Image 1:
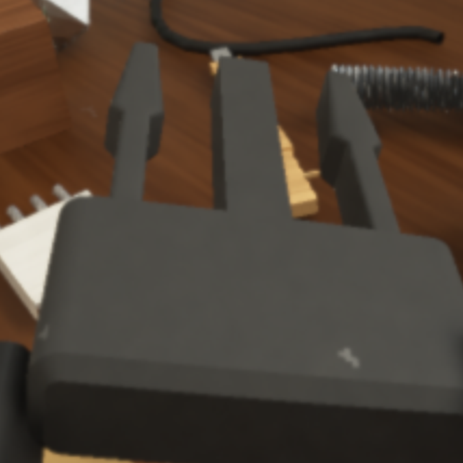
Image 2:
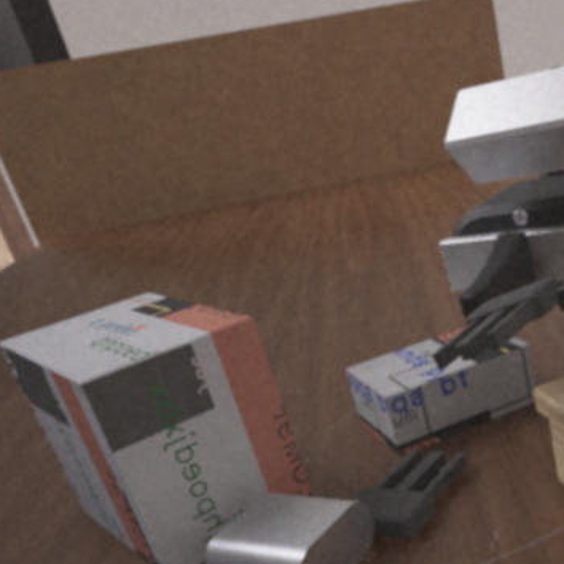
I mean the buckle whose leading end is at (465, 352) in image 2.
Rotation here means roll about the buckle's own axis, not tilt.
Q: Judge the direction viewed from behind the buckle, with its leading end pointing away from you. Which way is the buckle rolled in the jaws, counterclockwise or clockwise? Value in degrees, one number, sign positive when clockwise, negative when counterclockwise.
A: 15
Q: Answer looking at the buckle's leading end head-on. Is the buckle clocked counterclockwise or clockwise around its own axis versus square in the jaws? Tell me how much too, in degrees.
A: Counterclockwise, 15°
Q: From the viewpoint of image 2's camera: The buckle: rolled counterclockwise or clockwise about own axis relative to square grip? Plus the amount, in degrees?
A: Counterclockwise, 15°
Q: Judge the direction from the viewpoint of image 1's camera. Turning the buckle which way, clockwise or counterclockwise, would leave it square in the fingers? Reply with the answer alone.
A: Counterclockwise
